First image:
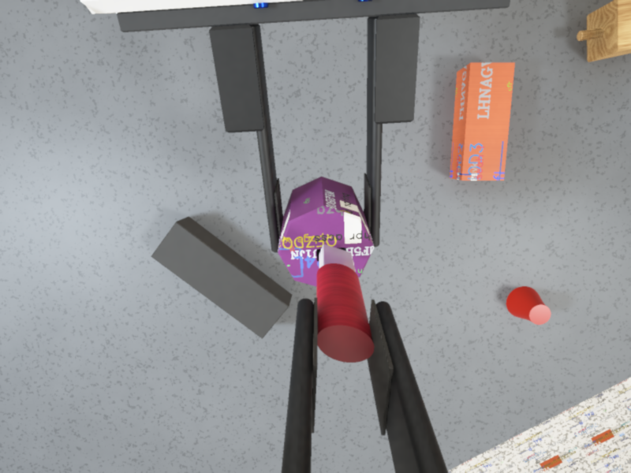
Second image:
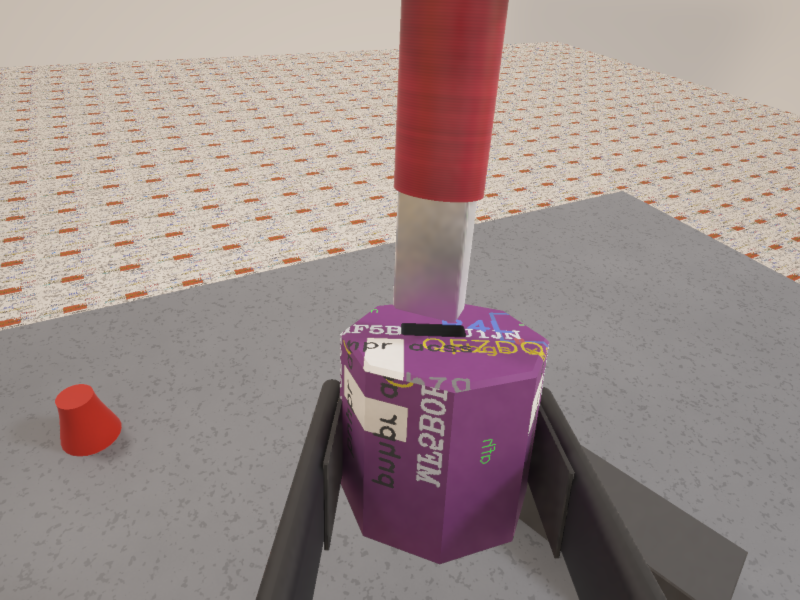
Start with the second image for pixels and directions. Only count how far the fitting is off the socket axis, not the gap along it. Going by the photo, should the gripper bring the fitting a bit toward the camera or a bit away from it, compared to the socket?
A bit away from the camera, 3 mm.
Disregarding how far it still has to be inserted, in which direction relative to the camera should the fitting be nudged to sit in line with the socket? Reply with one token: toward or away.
away
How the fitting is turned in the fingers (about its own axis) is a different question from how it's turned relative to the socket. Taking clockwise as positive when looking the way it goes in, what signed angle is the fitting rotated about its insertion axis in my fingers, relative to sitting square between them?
16.3°
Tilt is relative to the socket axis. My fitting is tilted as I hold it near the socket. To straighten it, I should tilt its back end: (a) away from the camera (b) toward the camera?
a
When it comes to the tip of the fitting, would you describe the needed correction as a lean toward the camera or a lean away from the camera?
Toward
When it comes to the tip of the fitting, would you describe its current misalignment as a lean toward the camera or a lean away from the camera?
Away
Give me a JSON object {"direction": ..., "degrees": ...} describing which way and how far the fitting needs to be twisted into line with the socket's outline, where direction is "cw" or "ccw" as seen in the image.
{"direction": "ccw", "degrees": 21.8}
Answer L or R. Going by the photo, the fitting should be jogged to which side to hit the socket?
R
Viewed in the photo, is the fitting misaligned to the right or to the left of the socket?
Left
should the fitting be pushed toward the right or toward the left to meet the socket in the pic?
toward the right
